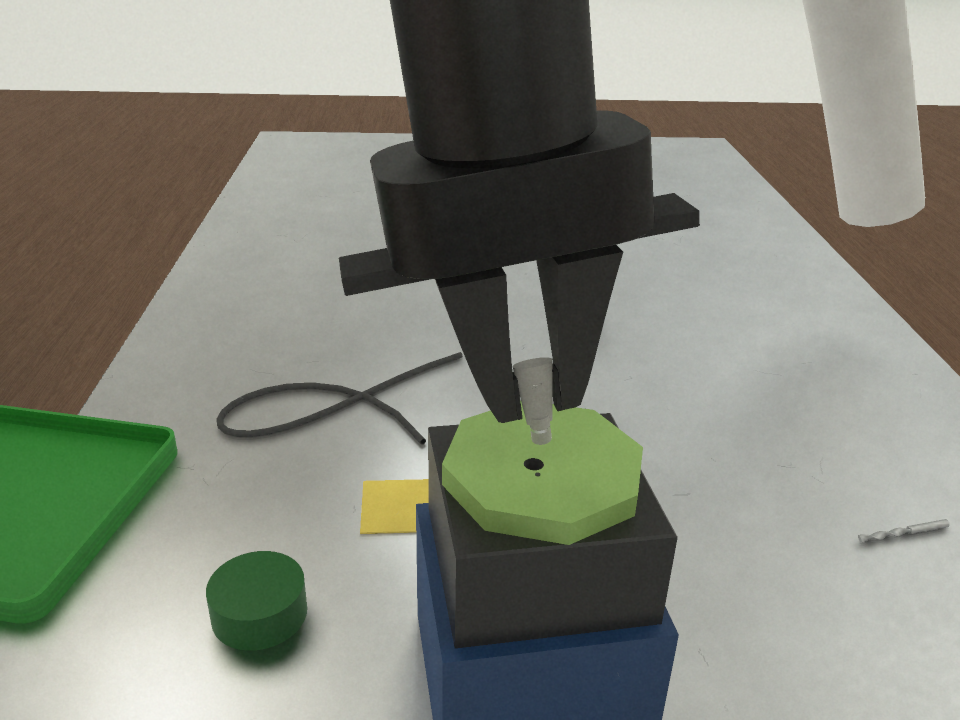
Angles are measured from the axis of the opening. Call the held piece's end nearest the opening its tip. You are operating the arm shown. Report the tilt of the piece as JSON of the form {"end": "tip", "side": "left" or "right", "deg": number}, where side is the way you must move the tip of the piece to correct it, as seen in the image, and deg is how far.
{"end": "tip", "side": "left", "deg": 9}
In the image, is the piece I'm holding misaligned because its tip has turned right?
Yes
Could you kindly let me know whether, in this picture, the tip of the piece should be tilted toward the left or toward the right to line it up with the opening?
The tip should be tilted toward the left.
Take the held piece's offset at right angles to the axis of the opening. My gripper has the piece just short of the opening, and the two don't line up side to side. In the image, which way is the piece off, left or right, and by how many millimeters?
Right, 2.3 mm
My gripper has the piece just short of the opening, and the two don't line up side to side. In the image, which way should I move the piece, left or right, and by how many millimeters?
Left, 2.3 mm
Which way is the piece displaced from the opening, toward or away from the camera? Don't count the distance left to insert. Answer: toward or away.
toward
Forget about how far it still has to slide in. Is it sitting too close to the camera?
Yes
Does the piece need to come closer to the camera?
No.
